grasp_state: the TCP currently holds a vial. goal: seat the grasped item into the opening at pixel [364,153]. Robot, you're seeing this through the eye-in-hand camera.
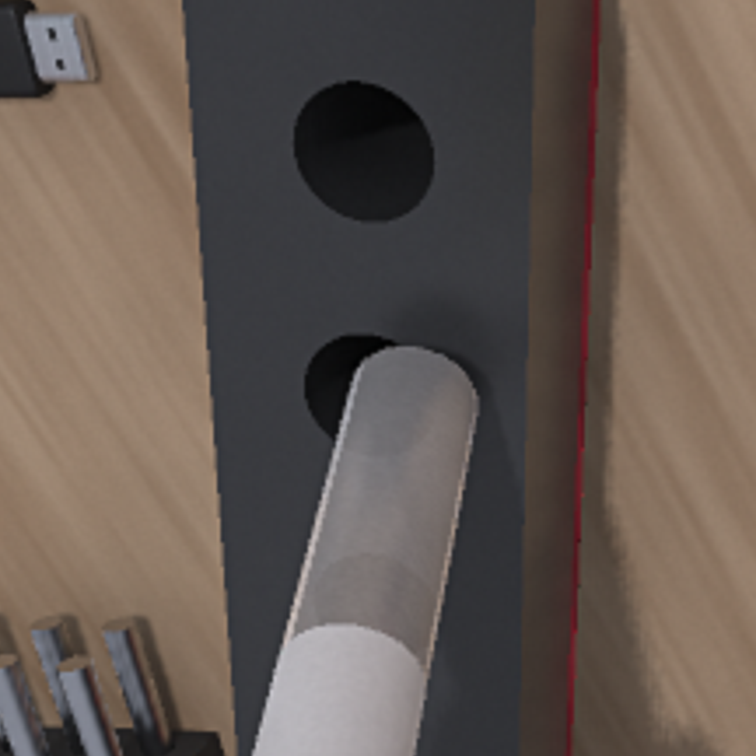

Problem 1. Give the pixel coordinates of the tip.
(416, 394)
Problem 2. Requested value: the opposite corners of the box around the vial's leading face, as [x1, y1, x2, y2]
[359, 346, 472, 439]
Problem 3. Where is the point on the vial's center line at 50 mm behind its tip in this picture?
(342, 722)
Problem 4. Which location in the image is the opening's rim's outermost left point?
(294, 152)
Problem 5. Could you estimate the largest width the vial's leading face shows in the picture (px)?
115 px
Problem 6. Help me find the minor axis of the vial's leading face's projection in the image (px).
90 px
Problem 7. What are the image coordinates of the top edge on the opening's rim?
(353, 81)
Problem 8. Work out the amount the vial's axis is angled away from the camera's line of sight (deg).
36°
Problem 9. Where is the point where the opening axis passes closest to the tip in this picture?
(350, 170)
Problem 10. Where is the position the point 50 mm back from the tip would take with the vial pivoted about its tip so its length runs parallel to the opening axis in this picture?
(291, 625)
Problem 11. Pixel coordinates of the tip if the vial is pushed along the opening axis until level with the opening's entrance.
(427, 373)
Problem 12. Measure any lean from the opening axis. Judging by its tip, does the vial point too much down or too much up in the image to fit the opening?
up
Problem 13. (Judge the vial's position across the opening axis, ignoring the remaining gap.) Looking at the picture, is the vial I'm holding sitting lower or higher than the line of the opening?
lower
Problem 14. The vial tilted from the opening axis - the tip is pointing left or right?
Left
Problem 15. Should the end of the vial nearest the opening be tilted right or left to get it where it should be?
right
